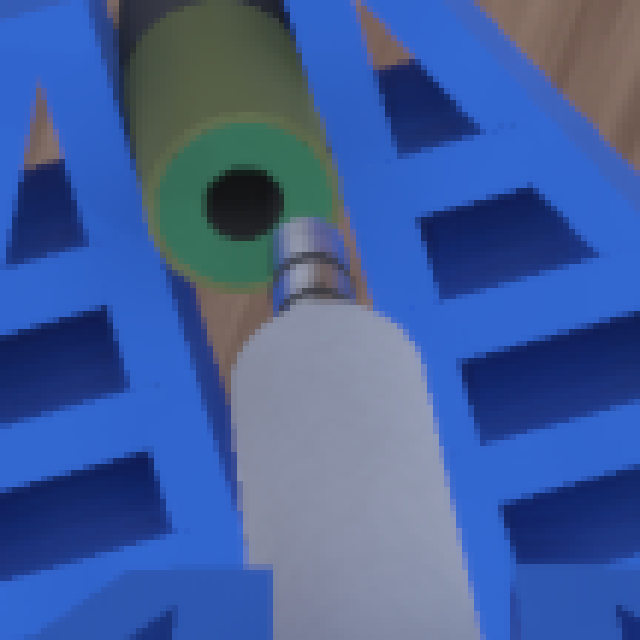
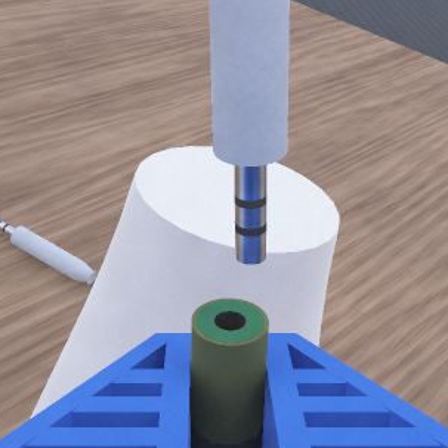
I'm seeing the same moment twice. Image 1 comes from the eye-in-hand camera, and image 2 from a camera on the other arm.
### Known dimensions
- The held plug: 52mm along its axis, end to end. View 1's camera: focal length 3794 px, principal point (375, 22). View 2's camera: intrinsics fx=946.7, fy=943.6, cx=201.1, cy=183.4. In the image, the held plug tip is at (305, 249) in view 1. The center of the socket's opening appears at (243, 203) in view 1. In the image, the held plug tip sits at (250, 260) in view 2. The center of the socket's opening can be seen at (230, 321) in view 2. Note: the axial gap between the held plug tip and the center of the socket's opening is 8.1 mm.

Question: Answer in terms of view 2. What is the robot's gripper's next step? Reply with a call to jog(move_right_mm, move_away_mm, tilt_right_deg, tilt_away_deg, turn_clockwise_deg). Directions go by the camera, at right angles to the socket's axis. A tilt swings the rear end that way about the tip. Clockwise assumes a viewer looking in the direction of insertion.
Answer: jog(-2.1, -0.8, 2, 0, 0)
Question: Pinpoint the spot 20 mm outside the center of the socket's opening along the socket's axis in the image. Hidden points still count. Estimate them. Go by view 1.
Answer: (288, 393)
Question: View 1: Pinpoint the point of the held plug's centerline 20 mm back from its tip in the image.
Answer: (338, 458)
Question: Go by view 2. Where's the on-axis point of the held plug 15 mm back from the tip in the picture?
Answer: (250, 141)
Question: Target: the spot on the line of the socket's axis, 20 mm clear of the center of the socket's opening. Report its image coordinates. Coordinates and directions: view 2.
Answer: (234, 170)
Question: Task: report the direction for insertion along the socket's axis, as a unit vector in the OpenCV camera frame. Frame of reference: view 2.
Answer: [-0.01, 0.88, 0.48]
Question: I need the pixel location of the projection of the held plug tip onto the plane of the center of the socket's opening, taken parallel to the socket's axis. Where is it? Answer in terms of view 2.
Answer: (248, 317)
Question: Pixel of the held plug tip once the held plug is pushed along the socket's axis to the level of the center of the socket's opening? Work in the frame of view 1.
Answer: (286, 178)
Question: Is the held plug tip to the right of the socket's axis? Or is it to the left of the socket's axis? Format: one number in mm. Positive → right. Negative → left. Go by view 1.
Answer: +2
